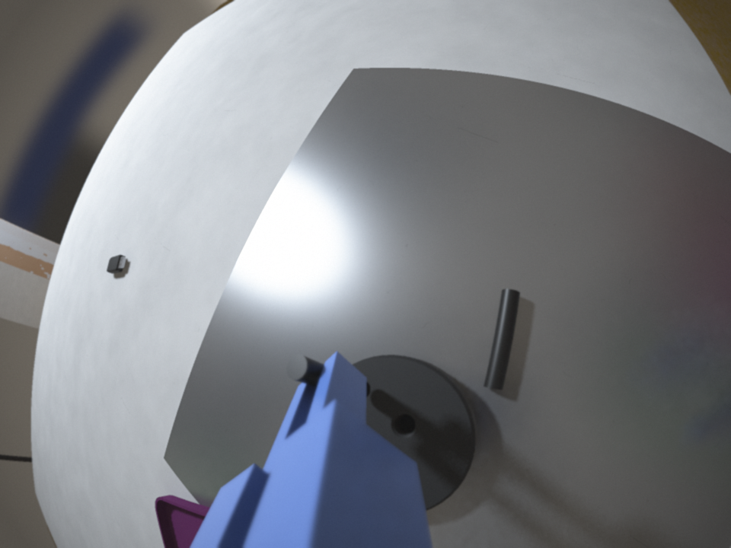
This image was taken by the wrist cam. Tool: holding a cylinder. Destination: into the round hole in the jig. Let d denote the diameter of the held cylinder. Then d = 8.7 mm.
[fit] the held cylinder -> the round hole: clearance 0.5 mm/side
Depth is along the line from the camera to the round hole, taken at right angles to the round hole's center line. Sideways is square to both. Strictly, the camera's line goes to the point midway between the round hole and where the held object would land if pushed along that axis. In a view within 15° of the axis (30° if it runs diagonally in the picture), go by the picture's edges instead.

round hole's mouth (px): [404, 425]
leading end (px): [361, 389]
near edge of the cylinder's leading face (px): [370, 387]
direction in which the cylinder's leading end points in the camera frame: [0.46, 0.45, 0.77]
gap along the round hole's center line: 6 mm
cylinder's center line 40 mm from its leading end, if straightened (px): [311, 393]
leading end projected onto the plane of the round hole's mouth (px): [367, 389]
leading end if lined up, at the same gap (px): [399, 427]

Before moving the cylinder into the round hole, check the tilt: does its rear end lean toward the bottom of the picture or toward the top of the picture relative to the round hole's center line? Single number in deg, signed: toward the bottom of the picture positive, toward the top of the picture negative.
-12

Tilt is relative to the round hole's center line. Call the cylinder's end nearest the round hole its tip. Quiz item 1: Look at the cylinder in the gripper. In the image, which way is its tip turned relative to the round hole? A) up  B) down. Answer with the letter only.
B

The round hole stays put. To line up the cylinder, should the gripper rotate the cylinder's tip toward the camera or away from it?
Rotate the tip 3° away from the camera.

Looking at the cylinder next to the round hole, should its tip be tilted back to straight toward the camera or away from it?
Its tip should be tilted back away from the camera.

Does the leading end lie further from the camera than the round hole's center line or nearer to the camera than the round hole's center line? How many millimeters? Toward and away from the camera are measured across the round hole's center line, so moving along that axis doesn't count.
further, 12 mm

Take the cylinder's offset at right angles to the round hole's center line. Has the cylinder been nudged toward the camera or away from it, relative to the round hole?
Away from it

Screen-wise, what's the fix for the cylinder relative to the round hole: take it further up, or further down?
Take it further down on the screen.

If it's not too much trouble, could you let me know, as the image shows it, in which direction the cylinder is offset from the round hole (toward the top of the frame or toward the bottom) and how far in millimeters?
Toward the top of the frame, 20 mm
